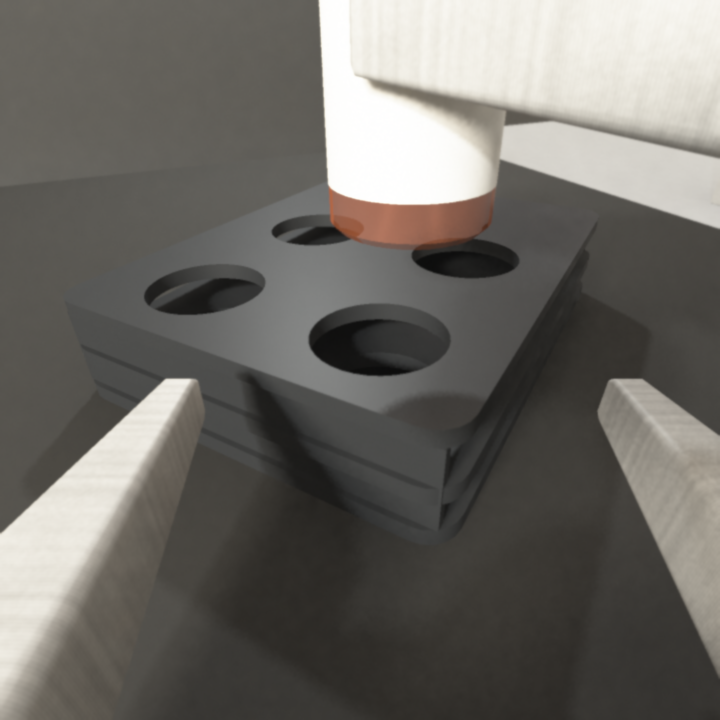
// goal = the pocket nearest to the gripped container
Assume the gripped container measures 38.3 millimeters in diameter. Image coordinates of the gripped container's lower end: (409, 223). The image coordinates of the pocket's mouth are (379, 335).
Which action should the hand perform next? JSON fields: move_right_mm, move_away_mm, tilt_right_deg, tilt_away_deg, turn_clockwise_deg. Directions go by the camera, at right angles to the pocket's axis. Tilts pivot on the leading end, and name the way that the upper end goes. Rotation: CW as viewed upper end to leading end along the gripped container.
{"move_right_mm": -7.3, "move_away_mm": 1.6, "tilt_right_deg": 0, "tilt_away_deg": 0, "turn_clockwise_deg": 0}
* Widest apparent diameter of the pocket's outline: 142 px
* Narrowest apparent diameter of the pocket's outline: 72 px
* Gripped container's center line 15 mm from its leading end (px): (412, 158)
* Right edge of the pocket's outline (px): (450, 336)
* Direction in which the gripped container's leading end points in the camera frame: [0.02, 0.84, 0.55]
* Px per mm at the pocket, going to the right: 3.6
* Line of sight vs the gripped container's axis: 72°
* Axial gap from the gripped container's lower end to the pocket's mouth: 32 mm
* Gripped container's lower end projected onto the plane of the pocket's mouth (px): (405, 339)
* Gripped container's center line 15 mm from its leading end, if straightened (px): (412, 158)
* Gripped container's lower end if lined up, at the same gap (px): (379, 221)
